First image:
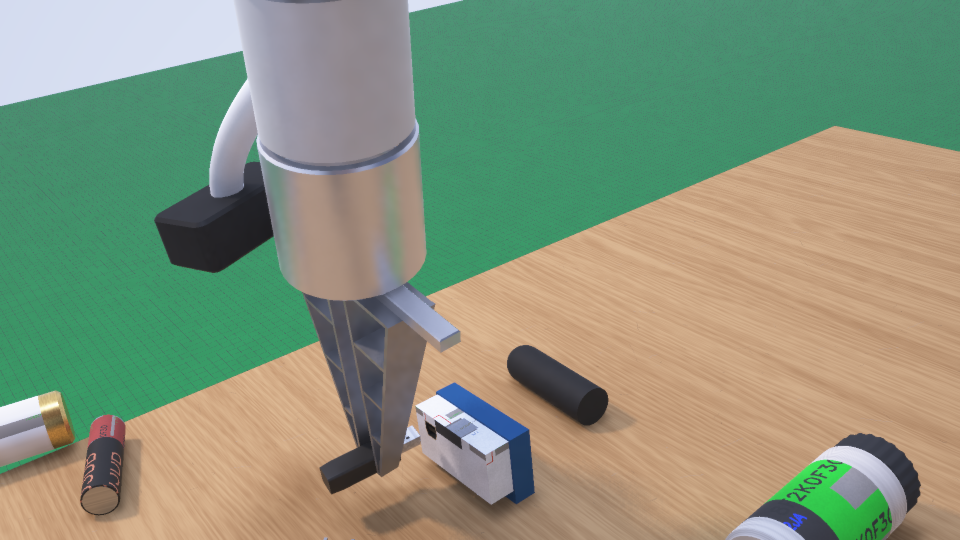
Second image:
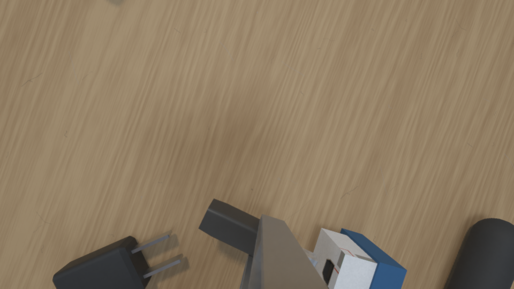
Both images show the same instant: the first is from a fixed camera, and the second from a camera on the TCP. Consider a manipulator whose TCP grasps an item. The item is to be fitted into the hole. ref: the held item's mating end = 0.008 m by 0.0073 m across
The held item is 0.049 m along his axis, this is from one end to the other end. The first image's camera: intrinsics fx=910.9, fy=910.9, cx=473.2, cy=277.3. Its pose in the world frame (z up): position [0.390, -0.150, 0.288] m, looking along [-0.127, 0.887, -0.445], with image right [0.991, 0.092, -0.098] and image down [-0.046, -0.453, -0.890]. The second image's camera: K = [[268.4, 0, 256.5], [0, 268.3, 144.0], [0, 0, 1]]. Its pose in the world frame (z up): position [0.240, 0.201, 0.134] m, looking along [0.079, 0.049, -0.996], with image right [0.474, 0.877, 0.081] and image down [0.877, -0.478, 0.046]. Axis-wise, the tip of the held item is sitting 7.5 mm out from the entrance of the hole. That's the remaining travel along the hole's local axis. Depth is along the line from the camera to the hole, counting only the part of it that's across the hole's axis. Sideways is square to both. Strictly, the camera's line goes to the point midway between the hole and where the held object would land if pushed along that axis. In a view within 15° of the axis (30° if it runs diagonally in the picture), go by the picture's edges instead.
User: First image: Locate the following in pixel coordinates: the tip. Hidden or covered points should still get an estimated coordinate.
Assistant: (417, 435)

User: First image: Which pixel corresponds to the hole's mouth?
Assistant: (431, 430)

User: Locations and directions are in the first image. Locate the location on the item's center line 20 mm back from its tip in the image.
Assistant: (380, 453)

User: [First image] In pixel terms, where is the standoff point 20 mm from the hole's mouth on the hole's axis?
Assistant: (397, 448)

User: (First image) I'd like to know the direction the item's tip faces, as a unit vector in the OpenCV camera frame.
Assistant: [0.85, -0.37, 0.38]

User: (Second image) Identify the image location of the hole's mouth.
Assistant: (327, 270)

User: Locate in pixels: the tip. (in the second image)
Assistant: (312, 264)

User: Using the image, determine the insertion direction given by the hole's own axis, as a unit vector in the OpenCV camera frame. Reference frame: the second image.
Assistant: [0.95, 0.31, 0.09]

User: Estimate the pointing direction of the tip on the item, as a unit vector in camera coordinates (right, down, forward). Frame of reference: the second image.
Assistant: [0.90, 0.44, 0.02]

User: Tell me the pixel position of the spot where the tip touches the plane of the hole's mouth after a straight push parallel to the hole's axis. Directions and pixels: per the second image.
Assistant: (329, 268)

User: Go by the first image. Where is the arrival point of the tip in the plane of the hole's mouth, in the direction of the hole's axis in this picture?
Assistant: (429, 428)

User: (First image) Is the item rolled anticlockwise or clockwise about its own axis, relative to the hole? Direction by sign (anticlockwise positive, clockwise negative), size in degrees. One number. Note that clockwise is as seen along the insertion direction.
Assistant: -12

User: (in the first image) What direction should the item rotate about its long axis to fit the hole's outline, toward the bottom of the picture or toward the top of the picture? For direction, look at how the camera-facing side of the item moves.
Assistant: up

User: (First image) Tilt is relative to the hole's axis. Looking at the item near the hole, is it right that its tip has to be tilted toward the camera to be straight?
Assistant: No

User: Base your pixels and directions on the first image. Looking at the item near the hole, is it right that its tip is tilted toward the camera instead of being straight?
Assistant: Yes

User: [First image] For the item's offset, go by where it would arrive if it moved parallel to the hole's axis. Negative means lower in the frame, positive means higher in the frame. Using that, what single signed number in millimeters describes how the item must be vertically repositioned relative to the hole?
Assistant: -1.1 mm

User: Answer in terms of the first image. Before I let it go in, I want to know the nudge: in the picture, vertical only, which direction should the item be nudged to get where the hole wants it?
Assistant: Down

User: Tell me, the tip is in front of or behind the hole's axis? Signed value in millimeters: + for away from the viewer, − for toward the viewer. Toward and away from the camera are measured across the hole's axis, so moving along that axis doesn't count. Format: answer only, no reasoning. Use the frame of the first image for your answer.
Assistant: 0.5

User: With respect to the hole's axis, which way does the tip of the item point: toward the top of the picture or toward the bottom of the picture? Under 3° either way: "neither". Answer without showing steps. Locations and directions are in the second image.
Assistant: down

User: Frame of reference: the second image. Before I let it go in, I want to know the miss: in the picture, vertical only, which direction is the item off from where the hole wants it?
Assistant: Up

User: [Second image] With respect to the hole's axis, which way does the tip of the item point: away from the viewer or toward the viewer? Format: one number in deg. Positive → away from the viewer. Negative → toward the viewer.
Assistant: -1
